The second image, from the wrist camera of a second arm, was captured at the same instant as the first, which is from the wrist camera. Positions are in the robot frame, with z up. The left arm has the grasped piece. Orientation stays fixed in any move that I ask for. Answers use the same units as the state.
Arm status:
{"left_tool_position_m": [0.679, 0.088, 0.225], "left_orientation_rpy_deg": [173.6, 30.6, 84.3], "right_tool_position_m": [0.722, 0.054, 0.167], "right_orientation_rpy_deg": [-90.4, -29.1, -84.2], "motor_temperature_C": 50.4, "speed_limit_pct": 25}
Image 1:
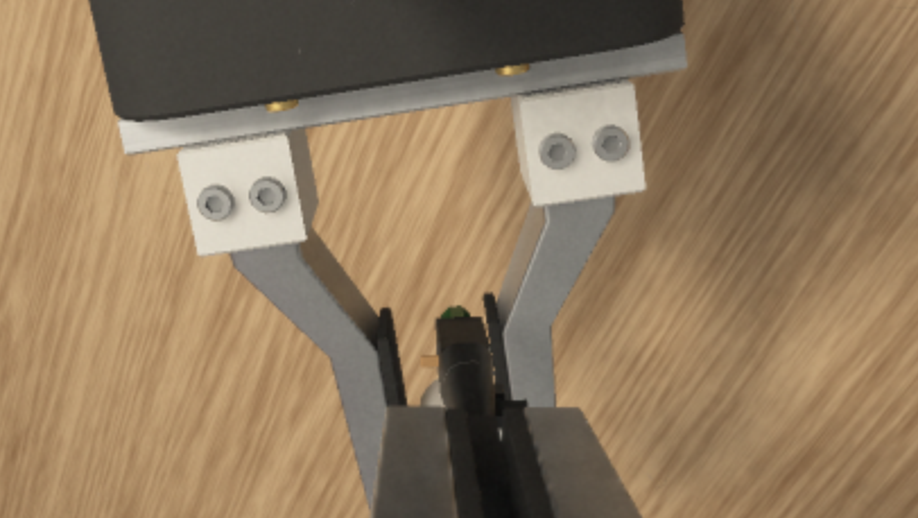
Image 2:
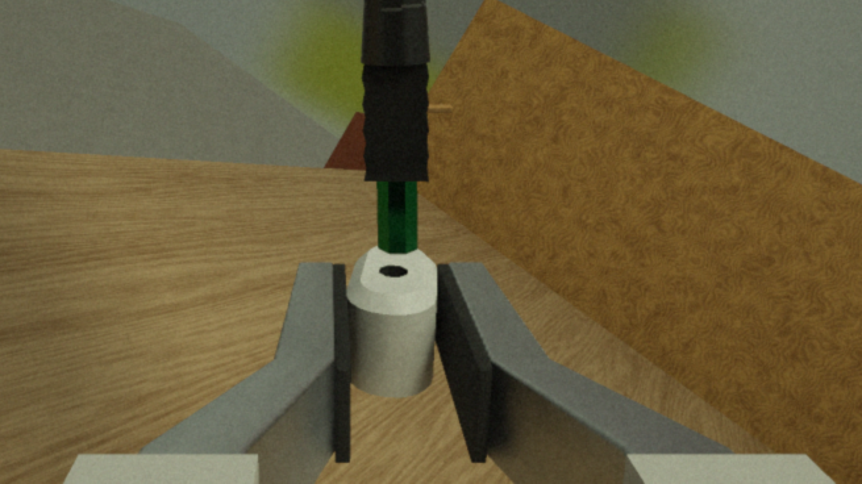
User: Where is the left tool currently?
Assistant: [0.679, 0.088, 0.225]

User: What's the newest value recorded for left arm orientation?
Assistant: [173.6, 30.6, 84.3]

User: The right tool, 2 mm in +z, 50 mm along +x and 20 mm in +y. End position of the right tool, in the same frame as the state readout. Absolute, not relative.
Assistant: [0.772, 0.074, 0.169]
